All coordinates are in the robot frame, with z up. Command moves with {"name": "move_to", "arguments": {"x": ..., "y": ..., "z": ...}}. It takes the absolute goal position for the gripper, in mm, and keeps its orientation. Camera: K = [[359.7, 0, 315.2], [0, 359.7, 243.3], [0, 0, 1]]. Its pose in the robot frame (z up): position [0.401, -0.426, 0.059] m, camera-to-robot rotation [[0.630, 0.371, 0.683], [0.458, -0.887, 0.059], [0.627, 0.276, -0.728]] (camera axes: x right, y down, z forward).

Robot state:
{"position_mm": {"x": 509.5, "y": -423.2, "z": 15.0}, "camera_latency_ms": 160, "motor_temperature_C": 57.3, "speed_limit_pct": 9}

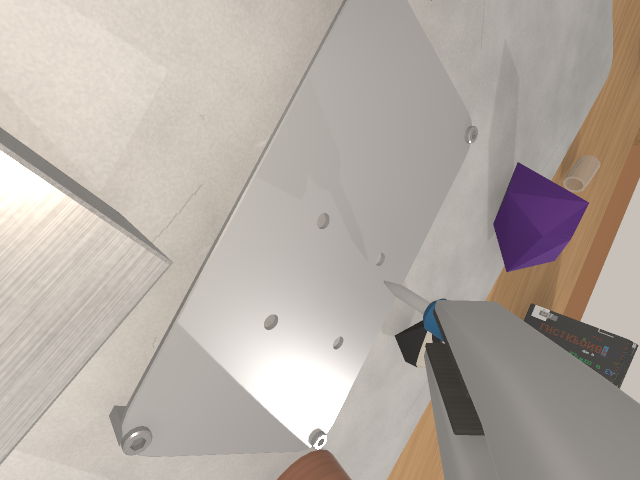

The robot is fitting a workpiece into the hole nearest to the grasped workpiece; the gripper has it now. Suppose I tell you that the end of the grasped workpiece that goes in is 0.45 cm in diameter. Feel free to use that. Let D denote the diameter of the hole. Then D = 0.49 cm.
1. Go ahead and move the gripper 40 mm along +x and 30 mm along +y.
{"name": "move_to", "arguments": {"x": 549.5, "y": -393.2, "z": 15.0}}
